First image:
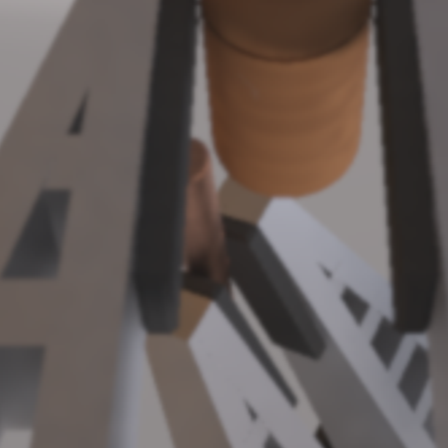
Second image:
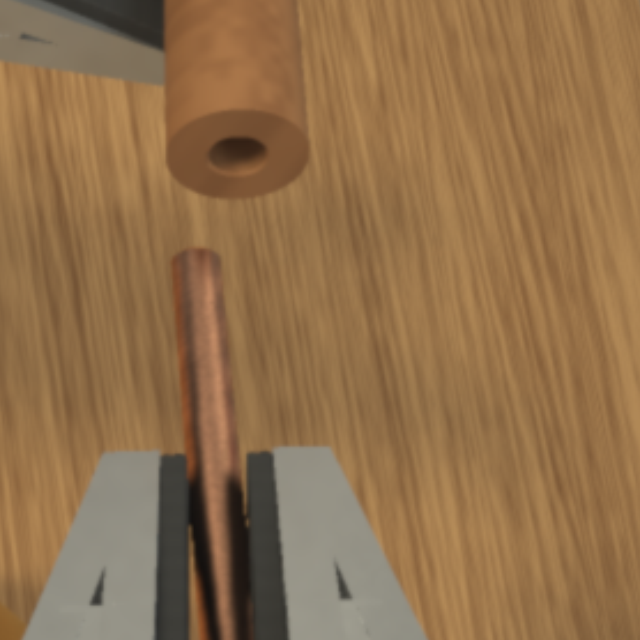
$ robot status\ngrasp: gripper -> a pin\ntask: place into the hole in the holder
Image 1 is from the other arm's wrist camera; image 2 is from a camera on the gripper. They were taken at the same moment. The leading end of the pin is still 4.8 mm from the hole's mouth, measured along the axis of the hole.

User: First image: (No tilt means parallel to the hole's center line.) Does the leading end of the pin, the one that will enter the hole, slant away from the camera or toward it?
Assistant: toward
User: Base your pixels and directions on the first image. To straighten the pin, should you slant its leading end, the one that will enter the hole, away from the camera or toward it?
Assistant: away
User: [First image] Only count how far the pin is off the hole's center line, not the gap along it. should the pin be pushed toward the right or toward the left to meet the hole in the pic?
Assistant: toward the right
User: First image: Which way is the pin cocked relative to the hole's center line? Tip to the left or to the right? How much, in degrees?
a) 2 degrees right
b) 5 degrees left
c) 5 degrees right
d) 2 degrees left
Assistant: d
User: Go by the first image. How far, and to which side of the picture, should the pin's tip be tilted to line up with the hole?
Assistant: 2° to the right
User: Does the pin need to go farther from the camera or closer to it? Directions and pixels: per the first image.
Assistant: Closer to the camera, by 0.9 mm.
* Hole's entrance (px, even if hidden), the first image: [286, 129]
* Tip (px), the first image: [184, 158]
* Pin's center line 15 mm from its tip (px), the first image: [199, 232]
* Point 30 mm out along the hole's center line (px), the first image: [286, 288]
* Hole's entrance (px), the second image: [237, 157]
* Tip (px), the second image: [195, 258]
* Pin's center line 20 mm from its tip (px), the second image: [214, 482]
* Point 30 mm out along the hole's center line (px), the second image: [253, 517]
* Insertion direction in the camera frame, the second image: [-0.02, -0.90, 0.43]
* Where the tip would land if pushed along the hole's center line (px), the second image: [194, 210]
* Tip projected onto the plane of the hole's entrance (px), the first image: [180, 127]
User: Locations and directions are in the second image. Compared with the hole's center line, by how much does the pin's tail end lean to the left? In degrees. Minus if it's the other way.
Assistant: -3
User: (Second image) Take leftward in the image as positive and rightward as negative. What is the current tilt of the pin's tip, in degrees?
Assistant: 3°
